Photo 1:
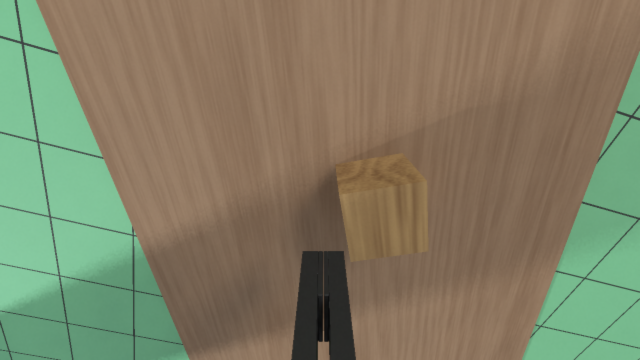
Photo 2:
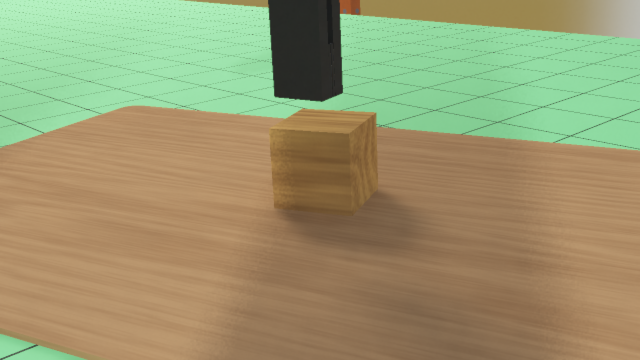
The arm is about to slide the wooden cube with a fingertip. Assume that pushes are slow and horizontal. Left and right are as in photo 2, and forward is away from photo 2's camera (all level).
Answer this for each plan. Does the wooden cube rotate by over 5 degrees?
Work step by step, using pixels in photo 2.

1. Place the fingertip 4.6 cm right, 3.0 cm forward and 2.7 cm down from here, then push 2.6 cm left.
Center of mass: (325, 159)
Path: (414, 135) to (356, 138)
The line of the push goes through the center of mass.
That leaves almost no lever to turn it.
Answer: No
